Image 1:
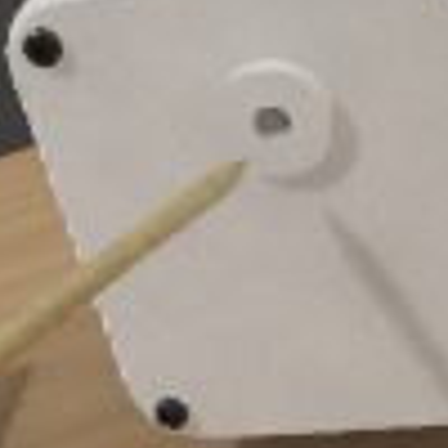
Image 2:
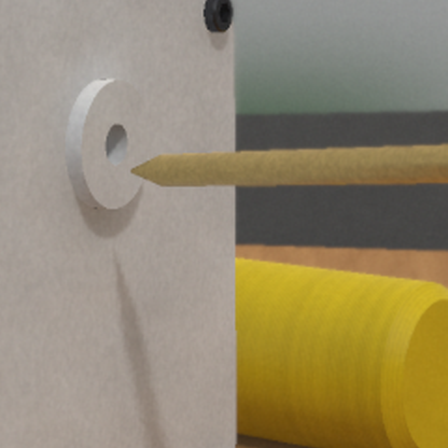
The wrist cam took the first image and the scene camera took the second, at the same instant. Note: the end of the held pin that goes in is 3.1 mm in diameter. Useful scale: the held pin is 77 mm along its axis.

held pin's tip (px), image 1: x=248, y=160
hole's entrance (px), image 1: x=272, y=123
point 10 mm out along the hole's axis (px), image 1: x=250, y=172
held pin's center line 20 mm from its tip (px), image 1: x=137, y=244
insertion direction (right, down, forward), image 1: [0.28, -0.63, 0.72]
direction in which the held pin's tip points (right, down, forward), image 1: [0.59, -0.52, 0.62]
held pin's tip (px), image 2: x=132, y=171
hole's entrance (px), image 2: x=116, y=144
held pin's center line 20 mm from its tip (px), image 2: x=278, y=167
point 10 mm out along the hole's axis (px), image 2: x=206, y=151
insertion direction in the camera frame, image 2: [-0.76, -0.01, 0.65]
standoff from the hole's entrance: 3.3 mm
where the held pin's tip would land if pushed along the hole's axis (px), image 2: x=103, y=168
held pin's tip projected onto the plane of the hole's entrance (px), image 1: x=255, y=144
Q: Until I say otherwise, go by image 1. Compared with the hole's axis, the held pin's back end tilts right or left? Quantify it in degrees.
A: 19° left
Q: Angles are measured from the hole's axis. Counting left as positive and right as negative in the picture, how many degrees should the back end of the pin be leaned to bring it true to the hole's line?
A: -19°
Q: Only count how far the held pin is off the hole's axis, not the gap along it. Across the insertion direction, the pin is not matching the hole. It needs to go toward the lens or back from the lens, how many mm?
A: Toward the lens, 3.2 mm.
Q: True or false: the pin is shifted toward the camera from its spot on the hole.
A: False
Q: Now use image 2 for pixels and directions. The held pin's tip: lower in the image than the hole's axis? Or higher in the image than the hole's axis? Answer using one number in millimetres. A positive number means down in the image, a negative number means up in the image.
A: +2.5
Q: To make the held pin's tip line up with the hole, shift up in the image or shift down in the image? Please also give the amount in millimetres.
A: 2.5 mm up
